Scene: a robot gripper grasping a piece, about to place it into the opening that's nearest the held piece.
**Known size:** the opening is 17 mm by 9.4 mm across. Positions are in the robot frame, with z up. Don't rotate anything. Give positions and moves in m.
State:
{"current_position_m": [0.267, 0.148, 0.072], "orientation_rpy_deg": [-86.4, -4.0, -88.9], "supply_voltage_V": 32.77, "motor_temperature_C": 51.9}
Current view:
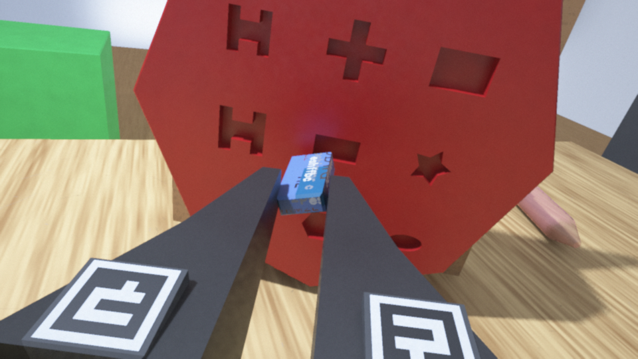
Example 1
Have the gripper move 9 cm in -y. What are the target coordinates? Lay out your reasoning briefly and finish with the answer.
Now at [0.267, 0.148, 0.072]
Move by [0.000, -0.090, 0.000]
x: 0.267 + 0.000 = 0.267
y: 0.148 - 0.090 = 0.058
z: 0.072 + 0.000 = 0.072
Answer: [0.267, 0.058, 0.072]
